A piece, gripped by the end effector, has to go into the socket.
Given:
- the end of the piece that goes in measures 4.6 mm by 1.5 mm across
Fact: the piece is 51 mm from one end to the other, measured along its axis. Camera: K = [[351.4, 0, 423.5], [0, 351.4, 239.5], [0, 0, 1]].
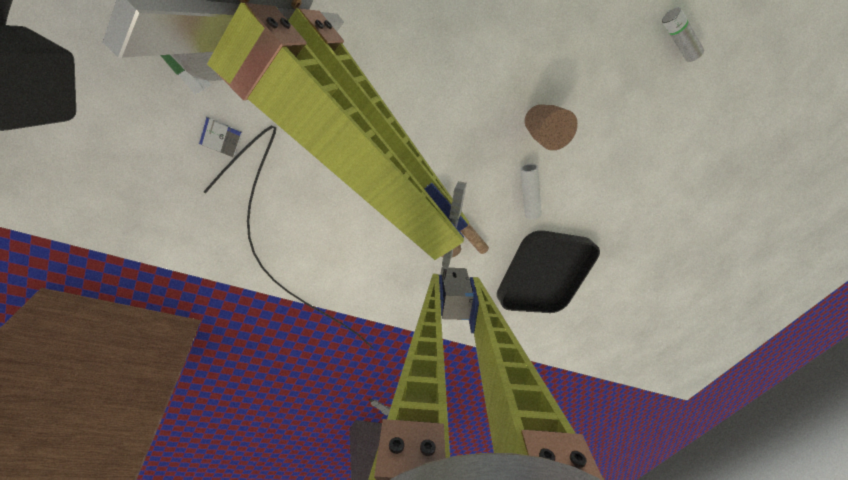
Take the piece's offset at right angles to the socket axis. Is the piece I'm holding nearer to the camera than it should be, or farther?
It's nearer than it should be.
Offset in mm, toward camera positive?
8.0 mm
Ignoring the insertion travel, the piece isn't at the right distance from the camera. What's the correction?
Move it farther from the camera.
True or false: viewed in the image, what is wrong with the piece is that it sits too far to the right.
False
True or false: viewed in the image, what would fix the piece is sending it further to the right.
True
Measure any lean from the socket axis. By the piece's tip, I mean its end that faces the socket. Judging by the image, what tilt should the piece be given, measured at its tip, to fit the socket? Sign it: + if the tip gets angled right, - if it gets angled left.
2°
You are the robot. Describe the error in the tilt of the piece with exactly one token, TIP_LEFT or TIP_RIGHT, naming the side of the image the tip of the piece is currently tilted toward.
TIP_LEFT
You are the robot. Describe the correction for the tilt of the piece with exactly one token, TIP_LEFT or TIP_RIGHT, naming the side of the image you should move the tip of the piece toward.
TIP_RIGHT
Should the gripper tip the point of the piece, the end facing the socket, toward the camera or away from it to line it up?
Away from it
